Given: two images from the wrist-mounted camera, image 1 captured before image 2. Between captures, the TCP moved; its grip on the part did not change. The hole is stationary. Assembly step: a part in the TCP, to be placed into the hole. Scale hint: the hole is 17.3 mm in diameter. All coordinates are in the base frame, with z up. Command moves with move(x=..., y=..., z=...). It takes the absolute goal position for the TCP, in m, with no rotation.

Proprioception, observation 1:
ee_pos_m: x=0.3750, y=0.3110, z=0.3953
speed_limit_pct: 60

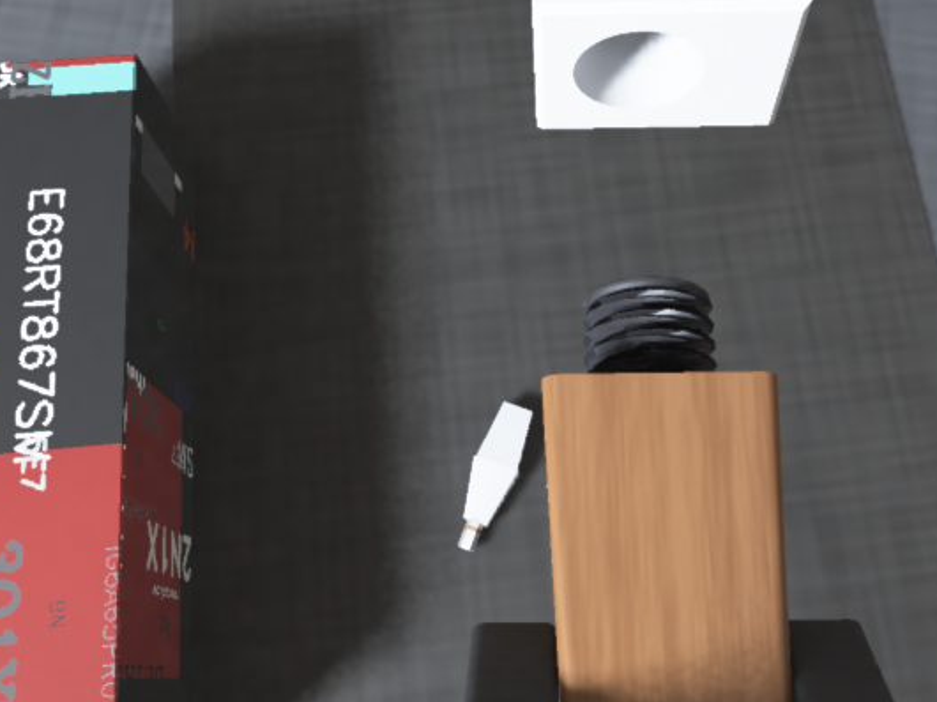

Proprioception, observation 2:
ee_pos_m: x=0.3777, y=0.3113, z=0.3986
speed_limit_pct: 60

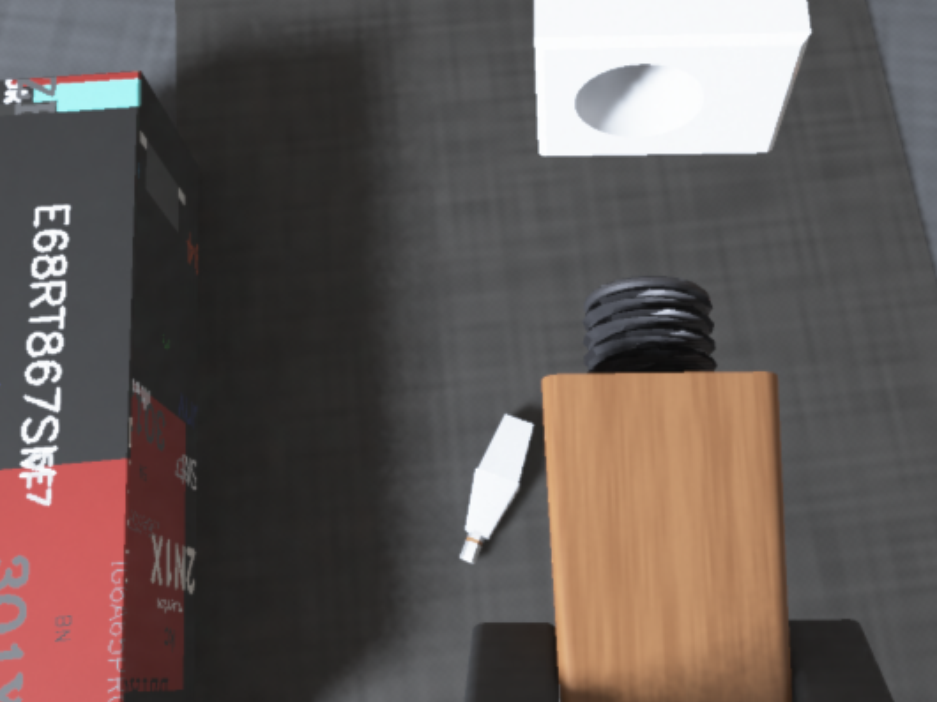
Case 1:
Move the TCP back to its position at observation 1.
move(x=0.3750, y=0.3110, z=0.3953)
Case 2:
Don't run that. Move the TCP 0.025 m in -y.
move(x=0.3777, y=0.2863, z=0.3986)
